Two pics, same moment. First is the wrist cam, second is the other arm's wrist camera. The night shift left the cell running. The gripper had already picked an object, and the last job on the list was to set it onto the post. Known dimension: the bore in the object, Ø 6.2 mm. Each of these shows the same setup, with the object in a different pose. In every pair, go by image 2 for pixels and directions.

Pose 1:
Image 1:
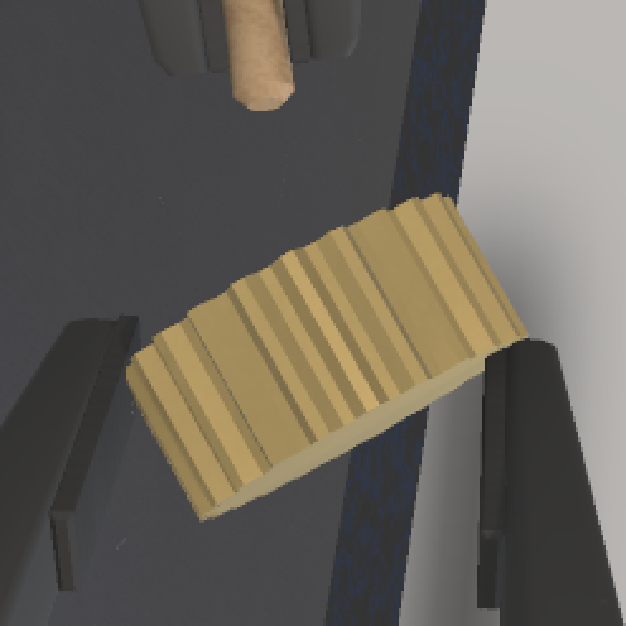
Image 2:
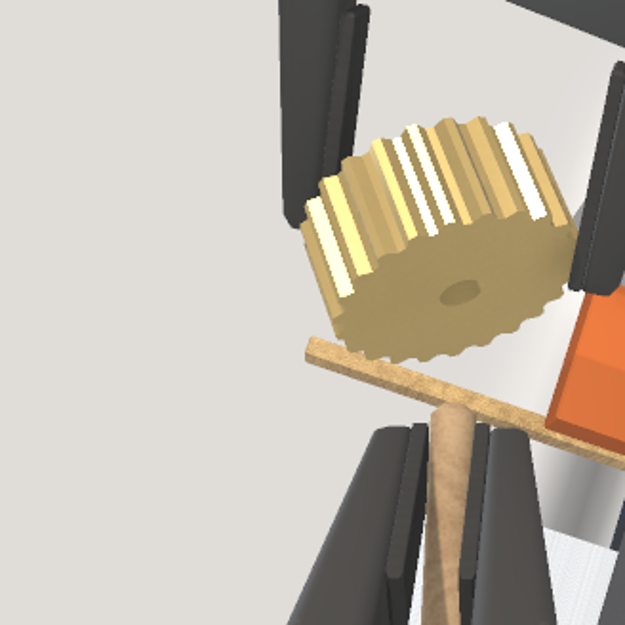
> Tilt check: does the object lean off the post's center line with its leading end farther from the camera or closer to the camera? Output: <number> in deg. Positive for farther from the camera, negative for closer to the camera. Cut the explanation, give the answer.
-6

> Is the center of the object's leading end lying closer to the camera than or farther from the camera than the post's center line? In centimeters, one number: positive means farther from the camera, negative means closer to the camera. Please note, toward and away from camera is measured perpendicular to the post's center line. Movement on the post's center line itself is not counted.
0.33

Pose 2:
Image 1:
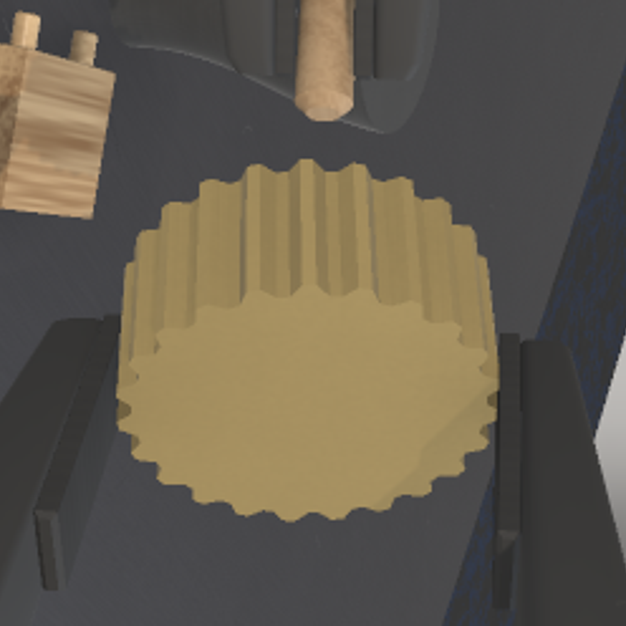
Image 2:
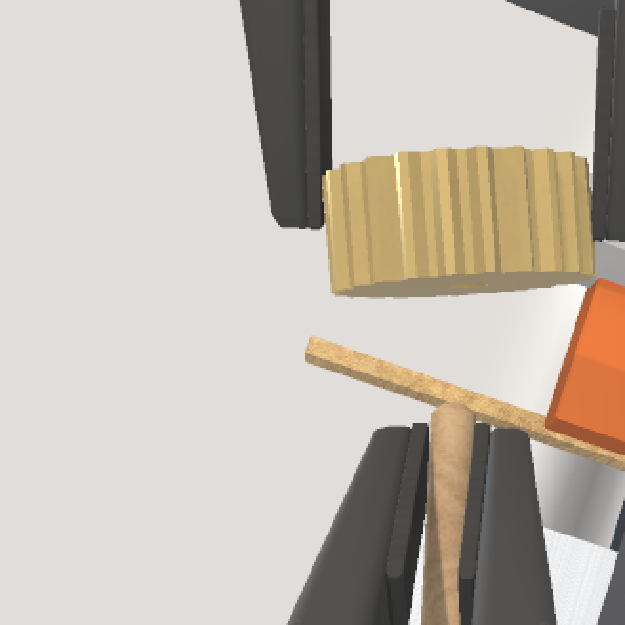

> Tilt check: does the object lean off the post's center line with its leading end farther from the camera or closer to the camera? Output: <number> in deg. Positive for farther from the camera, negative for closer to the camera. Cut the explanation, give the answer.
21

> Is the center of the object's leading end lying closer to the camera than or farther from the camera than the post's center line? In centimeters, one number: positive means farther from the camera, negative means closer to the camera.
0.21

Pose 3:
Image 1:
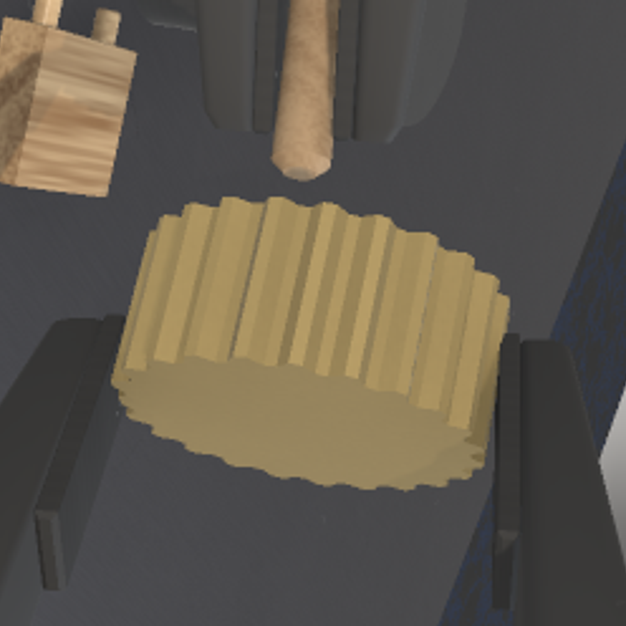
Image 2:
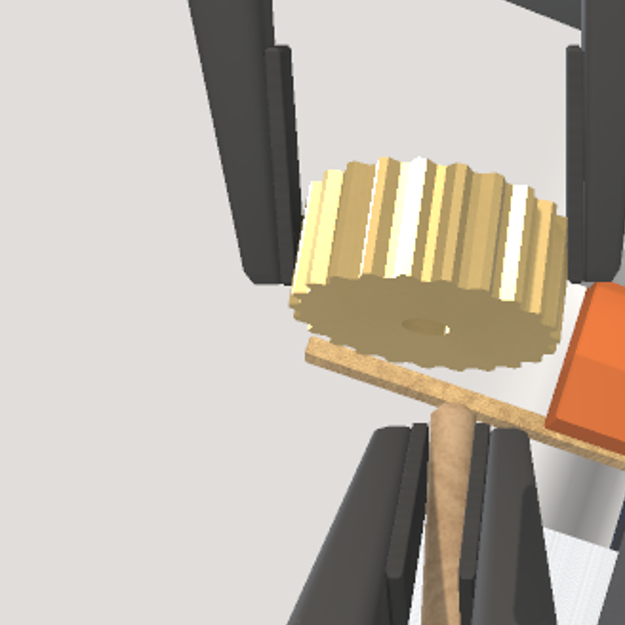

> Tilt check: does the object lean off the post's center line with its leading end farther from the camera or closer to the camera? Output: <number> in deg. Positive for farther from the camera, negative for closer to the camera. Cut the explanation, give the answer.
4
